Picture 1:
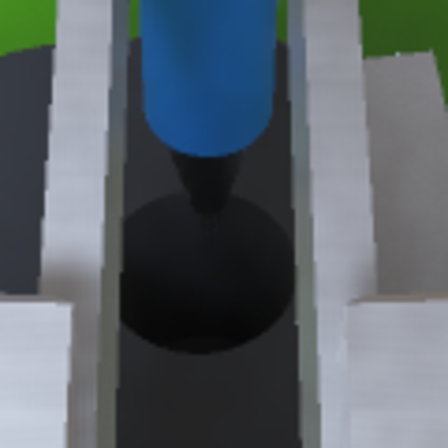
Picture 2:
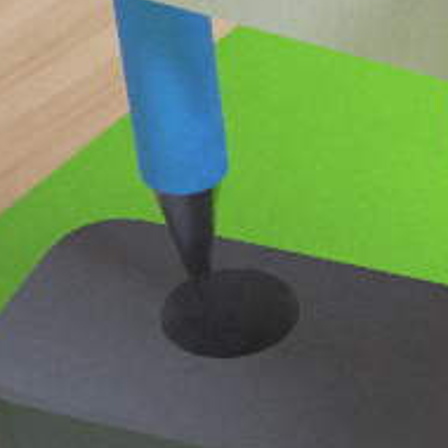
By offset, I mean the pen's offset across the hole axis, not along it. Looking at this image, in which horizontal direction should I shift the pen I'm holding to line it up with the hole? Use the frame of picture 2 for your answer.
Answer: To the right.
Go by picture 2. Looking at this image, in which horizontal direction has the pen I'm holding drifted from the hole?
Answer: To the left.
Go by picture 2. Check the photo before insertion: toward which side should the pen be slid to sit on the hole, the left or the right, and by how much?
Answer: The right, 3.2 mm
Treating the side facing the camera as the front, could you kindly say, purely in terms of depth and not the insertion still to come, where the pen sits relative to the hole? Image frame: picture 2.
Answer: Behind it
